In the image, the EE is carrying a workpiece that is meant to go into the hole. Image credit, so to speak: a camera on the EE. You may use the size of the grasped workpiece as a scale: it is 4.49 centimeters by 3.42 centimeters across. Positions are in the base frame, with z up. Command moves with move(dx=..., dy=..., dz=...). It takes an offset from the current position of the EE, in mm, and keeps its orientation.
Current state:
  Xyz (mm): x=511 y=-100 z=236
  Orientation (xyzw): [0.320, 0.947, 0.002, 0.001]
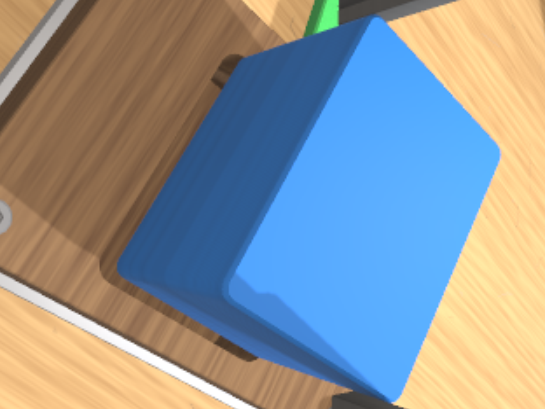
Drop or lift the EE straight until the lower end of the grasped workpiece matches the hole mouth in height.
move(dx=0, dy=0, dz=-4)
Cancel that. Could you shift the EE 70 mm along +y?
move(dx=0, dy=70, dz=0)
